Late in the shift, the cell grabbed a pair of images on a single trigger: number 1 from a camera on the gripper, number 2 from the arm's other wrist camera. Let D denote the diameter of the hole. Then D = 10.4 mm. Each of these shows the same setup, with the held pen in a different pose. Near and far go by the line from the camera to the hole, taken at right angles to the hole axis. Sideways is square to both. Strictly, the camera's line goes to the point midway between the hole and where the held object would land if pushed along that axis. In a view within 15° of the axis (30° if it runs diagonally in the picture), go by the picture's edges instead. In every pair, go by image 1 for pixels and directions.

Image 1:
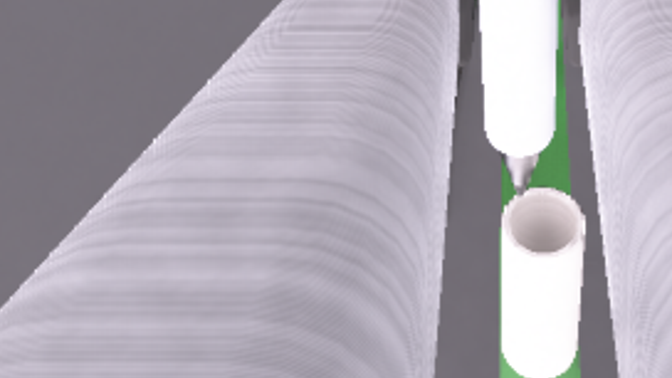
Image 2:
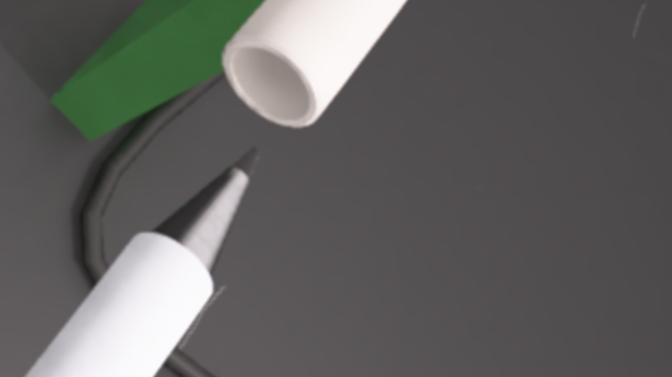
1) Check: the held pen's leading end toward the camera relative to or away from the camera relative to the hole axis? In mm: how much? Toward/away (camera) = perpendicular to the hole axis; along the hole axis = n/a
toward, 0.3 mm
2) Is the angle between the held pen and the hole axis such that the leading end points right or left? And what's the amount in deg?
right, 1°

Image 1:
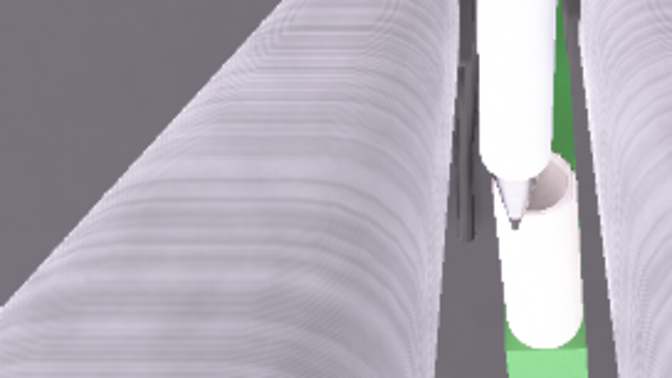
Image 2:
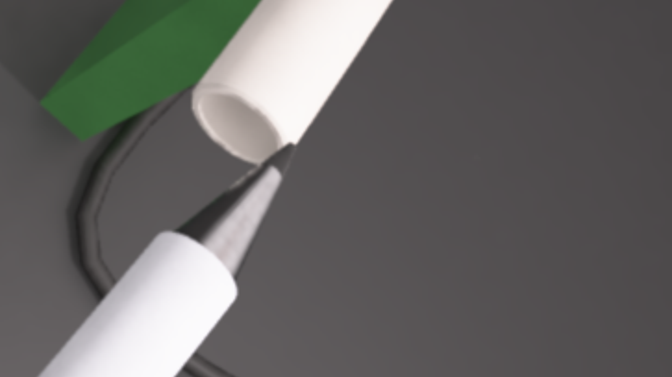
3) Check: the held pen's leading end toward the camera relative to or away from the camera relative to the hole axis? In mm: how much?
toward, 9.6 mm
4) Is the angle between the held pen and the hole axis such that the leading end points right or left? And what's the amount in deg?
left, 4°

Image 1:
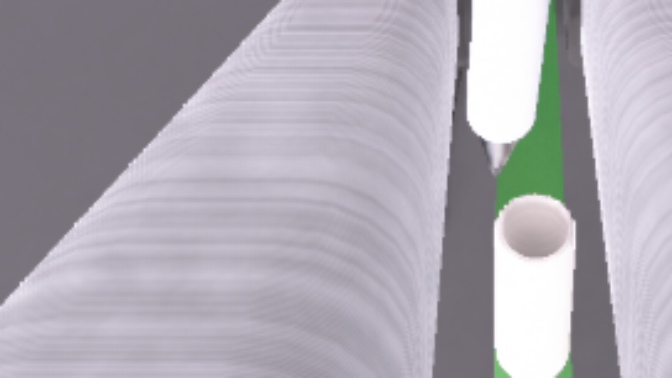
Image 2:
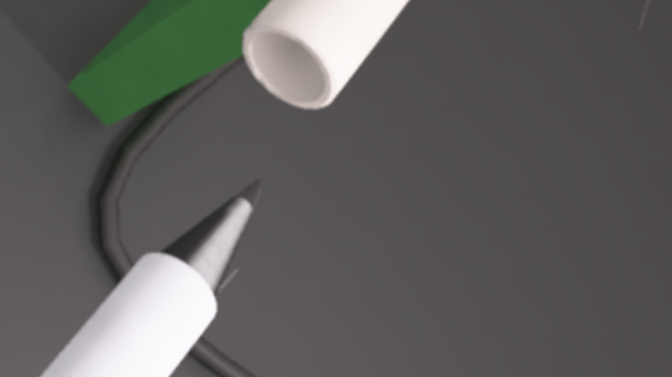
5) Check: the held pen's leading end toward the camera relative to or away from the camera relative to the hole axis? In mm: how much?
away, 0.1 mm
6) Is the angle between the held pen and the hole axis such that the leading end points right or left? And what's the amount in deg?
left, 3°

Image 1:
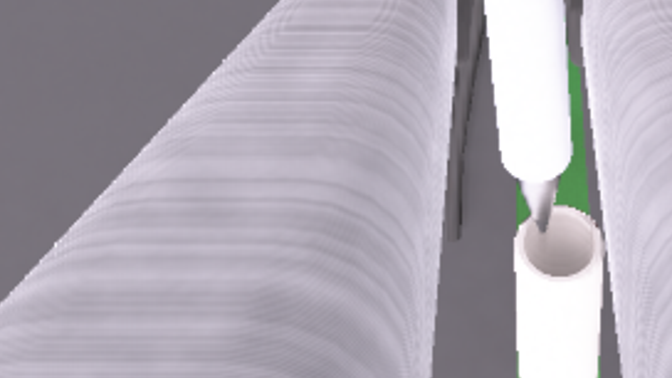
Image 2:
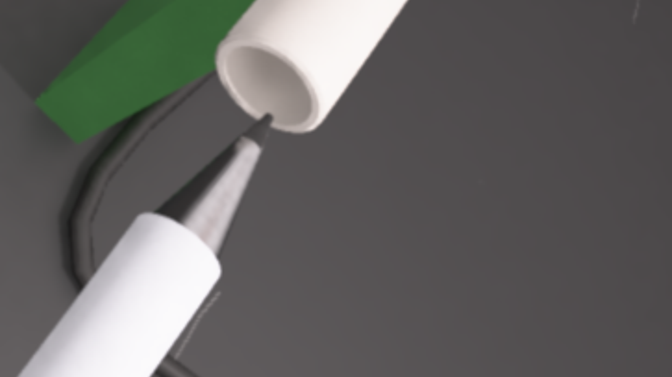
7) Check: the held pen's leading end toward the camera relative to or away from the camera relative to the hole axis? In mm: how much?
away, 0.8 mm
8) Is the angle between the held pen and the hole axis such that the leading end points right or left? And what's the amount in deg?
right, 3°

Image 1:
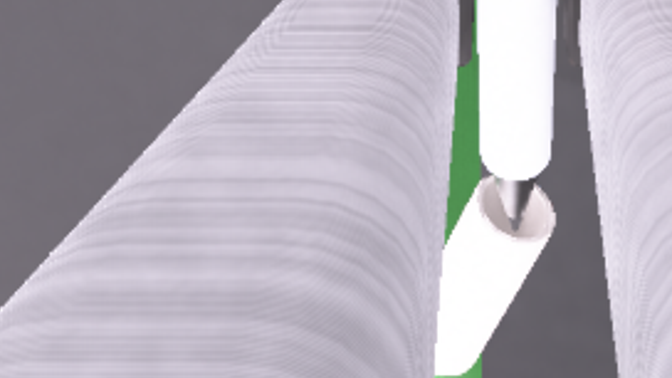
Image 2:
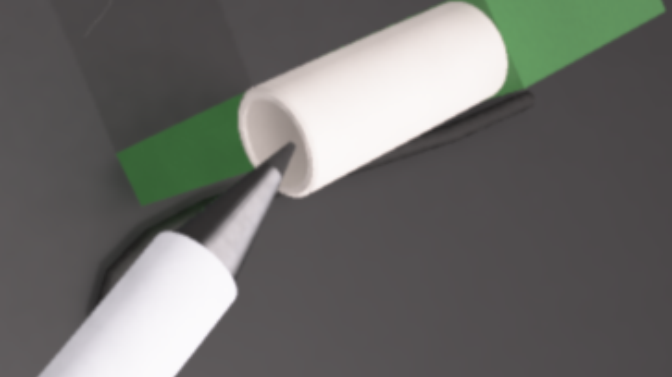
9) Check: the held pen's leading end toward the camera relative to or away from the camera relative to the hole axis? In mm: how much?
toward, 4.4 mm
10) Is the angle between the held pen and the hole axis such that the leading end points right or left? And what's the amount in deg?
right, 16°
